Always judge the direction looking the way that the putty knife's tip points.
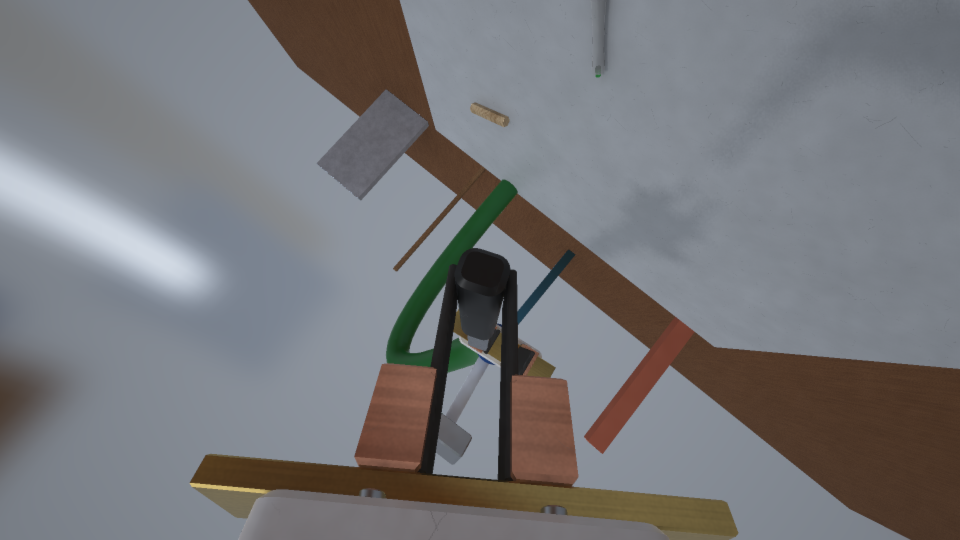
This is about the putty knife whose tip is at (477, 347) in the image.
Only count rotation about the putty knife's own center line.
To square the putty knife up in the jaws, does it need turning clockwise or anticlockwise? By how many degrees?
14 degrees anticlockwise
